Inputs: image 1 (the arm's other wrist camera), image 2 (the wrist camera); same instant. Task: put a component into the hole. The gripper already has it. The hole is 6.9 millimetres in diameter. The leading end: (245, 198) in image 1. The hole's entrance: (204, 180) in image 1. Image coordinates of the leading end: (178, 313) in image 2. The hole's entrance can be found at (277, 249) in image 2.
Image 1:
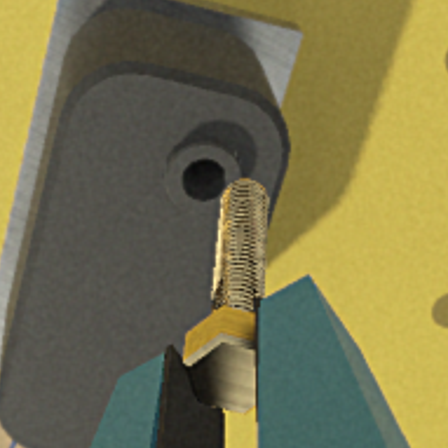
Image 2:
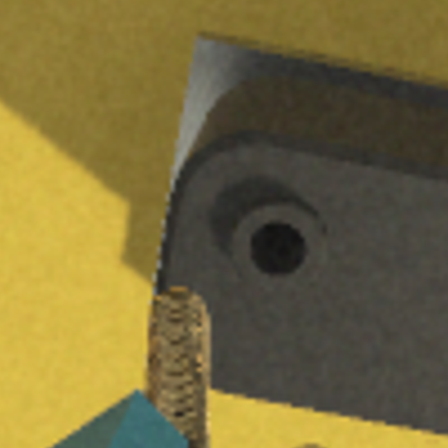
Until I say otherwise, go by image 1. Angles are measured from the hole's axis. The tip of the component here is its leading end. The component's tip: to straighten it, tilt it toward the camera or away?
Away, by 4°.

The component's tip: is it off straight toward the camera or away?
Toward, by 4°.

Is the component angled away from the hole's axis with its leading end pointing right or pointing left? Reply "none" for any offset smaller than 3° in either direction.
right

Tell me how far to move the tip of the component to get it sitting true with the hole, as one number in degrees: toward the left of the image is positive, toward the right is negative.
9°

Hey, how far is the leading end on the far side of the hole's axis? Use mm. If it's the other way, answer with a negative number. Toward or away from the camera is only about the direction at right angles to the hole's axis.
-7
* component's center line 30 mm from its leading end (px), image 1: (235, 334)
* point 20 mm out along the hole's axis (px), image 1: (216, 236)
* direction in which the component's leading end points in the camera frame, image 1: [0.04, -0.55, 0.84]
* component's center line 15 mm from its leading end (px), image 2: (176, 396)
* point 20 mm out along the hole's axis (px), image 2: (264, 314)
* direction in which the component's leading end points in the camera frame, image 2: [-0.11, -0.45, 0.89]
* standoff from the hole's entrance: 26 mm
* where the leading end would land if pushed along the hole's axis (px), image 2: (208, 228)
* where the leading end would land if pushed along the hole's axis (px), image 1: (225, 128)
